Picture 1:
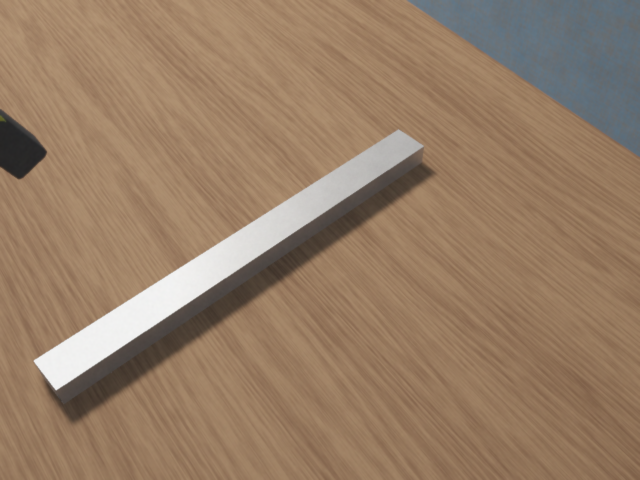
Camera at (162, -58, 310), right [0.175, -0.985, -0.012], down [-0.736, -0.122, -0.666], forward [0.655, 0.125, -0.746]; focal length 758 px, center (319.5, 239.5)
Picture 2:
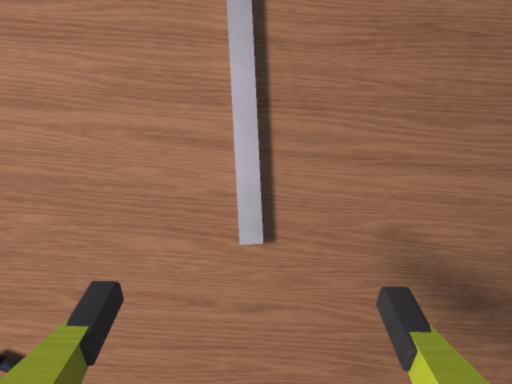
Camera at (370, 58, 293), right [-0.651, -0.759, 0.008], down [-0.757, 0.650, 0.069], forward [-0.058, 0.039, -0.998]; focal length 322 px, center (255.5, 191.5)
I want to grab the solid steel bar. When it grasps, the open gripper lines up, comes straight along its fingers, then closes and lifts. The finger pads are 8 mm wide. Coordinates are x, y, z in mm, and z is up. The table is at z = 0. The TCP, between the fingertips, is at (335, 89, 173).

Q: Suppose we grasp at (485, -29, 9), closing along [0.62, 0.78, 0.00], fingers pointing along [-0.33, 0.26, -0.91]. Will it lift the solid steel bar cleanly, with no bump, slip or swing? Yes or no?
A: No
